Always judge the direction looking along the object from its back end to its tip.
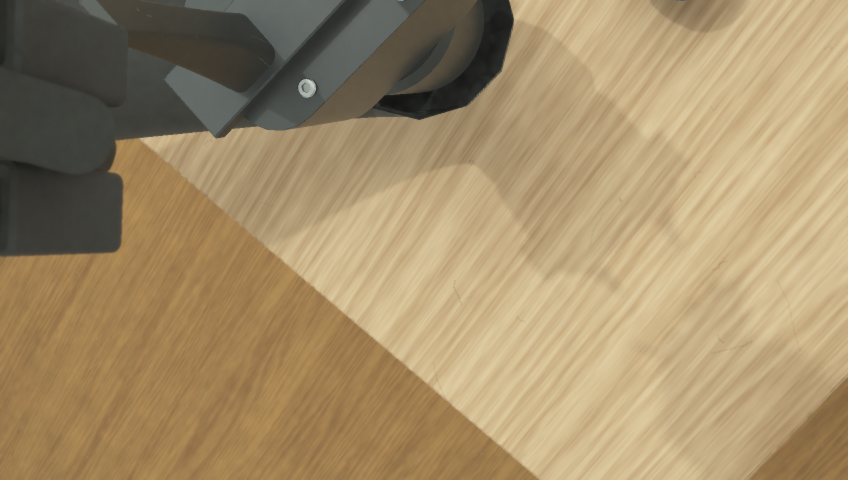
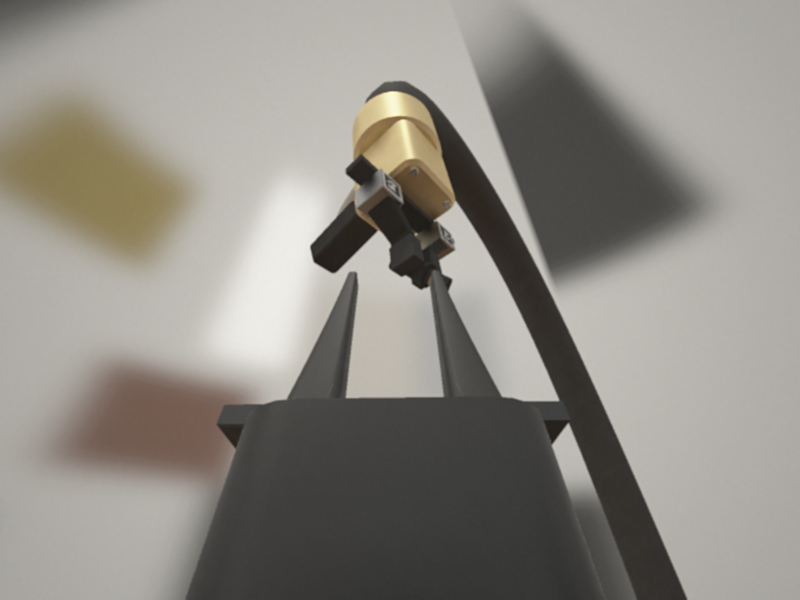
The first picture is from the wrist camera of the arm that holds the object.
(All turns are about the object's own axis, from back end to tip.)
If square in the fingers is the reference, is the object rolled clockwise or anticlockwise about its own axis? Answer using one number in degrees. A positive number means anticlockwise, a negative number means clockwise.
-13

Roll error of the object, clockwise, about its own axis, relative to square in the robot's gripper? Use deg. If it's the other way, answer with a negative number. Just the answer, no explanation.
13

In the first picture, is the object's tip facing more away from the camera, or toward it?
Away
